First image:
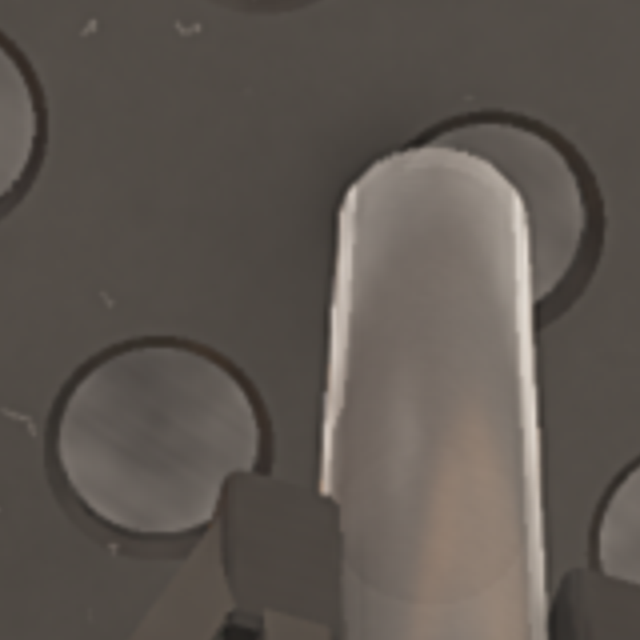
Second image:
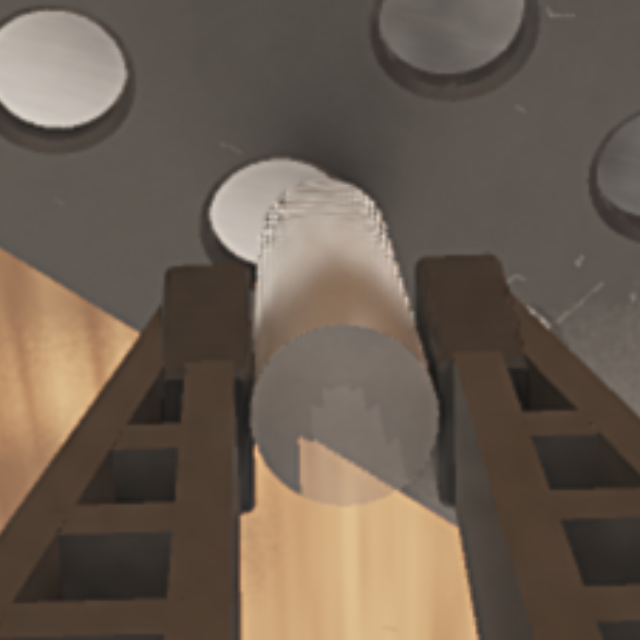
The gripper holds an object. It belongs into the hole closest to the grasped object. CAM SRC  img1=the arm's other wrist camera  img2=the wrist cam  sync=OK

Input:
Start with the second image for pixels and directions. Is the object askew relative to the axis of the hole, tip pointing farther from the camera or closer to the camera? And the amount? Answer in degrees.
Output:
Farther, 20°
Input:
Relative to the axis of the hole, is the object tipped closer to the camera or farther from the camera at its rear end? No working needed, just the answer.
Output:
Closer
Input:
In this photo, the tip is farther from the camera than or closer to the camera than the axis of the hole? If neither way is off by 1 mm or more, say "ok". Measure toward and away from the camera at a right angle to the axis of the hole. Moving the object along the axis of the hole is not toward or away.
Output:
ok
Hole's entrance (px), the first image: (487, 227)
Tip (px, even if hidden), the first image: (432, 225)
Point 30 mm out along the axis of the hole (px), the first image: (551, 308)
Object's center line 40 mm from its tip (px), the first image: (428, 594)
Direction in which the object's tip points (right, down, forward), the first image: [0.08, -0.52, 0.85]
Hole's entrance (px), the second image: (279, 226)
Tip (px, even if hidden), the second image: (323, 240)
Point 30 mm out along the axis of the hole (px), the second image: (288, 415)
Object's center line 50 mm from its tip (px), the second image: (339, 375)
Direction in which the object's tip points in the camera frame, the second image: [0.06, -0.15, 0.99]
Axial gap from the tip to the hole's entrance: 3.6 mm
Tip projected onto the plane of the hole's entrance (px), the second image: (321, 220)
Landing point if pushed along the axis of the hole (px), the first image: (427, 216)
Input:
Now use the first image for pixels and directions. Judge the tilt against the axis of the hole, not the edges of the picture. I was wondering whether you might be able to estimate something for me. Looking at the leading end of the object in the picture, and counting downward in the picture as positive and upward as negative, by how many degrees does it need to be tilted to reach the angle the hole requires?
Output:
+20°
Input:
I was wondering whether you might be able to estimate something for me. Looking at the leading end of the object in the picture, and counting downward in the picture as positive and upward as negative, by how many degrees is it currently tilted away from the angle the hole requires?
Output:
-20°
